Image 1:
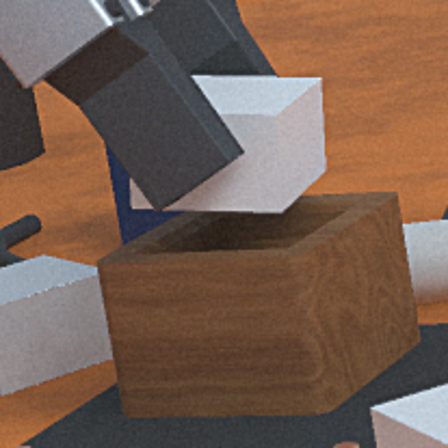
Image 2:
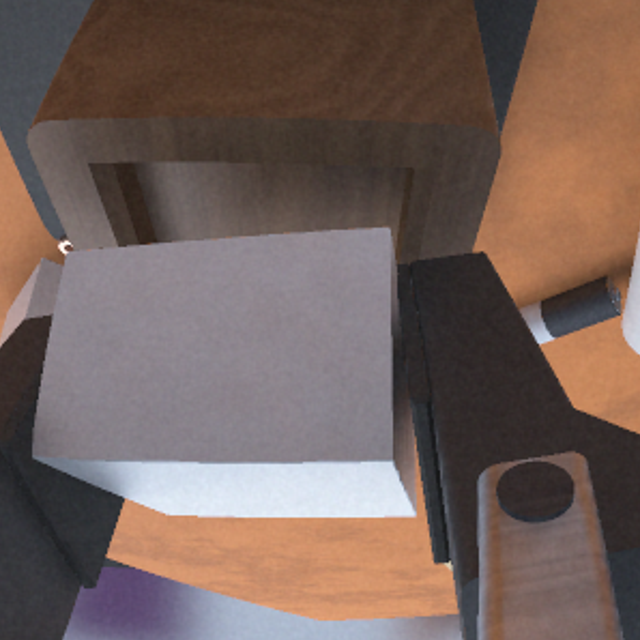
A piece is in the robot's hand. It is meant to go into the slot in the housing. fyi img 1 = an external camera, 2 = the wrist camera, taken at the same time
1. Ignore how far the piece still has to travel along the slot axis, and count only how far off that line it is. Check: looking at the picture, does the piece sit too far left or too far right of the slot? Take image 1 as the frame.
Too far left

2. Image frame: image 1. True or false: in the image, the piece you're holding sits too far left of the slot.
True

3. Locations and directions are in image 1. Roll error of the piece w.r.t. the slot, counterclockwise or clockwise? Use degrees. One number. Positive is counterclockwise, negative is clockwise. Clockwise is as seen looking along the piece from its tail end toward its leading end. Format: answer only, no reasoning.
+10

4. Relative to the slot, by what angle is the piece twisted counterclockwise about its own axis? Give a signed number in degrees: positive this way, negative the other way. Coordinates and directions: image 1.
+10

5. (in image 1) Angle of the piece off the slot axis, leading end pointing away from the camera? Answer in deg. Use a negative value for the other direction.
+3

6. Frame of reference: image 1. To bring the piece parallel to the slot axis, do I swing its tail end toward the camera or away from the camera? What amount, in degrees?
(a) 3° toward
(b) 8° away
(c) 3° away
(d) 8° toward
c

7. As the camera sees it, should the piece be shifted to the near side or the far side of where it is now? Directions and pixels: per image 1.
the near side

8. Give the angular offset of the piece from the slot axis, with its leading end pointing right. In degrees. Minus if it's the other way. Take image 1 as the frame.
-6

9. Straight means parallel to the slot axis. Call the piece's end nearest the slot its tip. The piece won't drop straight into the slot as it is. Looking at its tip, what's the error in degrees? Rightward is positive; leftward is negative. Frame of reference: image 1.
-6°
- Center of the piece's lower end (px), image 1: x=231, y=189
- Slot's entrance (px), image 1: x=250, y=226
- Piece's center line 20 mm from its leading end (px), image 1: x=225, y=102
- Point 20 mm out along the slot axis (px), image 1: x=235, y=139
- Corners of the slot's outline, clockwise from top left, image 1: x=143, y=251, x=219, y=208, x=353, y=202, x=283, y=246
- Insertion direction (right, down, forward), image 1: [0.14, 0.97, 0.18]
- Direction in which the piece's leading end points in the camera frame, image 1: [0.02, 0.98, 0.22]
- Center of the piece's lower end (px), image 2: x=260, y=311
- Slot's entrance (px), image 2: x=267, y=267
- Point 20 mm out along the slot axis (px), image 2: x=255, y=410
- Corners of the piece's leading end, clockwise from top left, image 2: x=67, y=250, x=389, y=225, x=412, y=356, x=180, y=365
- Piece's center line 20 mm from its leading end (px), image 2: x=250, y=479
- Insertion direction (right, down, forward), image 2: [-0.02, -0.84, 0.54]
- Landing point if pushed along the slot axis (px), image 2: x=266, y=252
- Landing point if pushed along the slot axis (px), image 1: x=237, y=227
